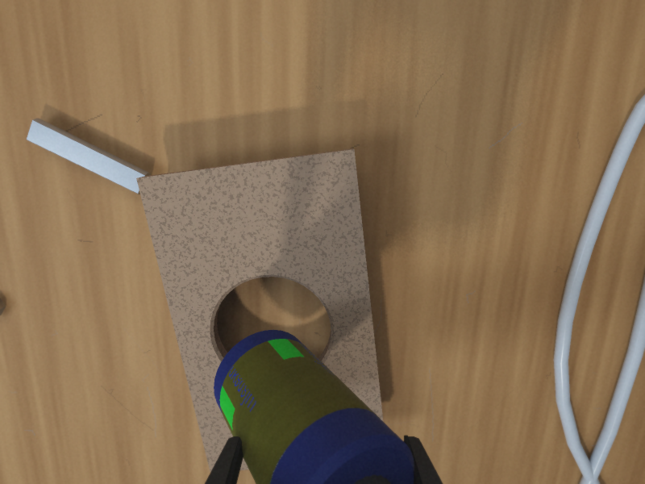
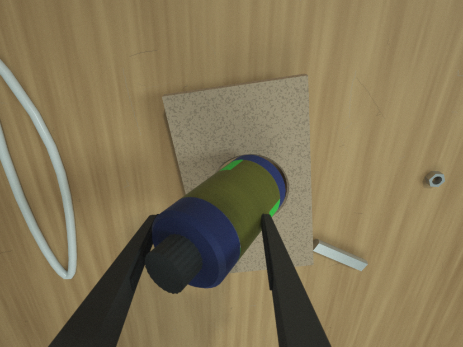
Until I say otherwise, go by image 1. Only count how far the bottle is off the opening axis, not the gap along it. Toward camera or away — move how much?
11.2 mm toward the camera.

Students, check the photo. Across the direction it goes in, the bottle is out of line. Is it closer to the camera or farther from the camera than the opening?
Farther

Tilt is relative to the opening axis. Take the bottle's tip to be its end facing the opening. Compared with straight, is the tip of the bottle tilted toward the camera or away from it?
The tip is tilted 8° away from the camera.

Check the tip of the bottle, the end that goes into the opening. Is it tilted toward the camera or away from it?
Away from it

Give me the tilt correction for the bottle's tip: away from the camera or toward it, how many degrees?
Toward the camera, 8°

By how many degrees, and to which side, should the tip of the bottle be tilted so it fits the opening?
28° to the right

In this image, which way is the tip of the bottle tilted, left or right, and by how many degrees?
Left, 28 degrees
